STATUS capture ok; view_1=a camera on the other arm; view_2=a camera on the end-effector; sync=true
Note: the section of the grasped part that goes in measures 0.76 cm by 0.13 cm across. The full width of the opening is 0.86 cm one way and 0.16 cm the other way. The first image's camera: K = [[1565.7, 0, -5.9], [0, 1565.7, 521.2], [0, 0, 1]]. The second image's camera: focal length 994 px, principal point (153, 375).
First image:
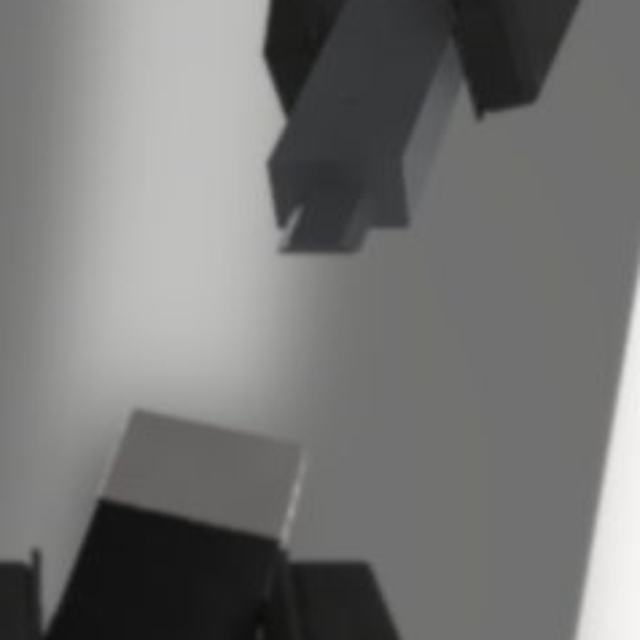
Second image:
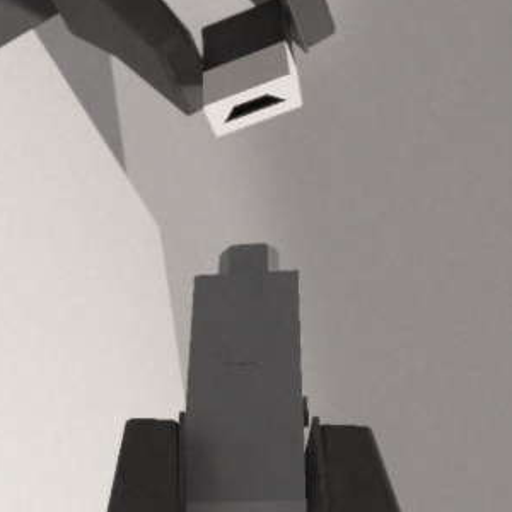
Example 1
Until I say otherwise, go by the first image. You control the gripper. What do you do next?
Swing the grasped part's back end 3.9 degrees left, pivoting on its tip. Roll it 16.2 degrees counterclockwise, as seen from its back end. Move the grasped part 2.8 mm left and 1.4 mm toward the camera. Then guide it straight in.
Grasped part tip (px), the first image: (314, 248)
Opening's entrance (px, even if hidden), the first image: (214, 452)
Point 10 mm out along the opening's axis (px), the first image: (241, 367)
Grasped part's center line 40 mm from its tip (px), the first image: (407, 32)
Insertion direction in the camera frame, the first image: [-0.31, 0.70, -0.64]
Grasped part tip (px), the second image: (248, 247)
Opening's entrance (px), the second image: (252, 106)
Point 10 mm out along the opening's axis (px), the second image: (256, 145)
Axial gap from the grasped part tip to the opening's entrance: 29.2 mm
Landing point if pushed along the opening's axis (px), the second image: (239, 121)
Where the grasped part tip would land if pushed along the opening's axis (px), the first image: (246, 475)
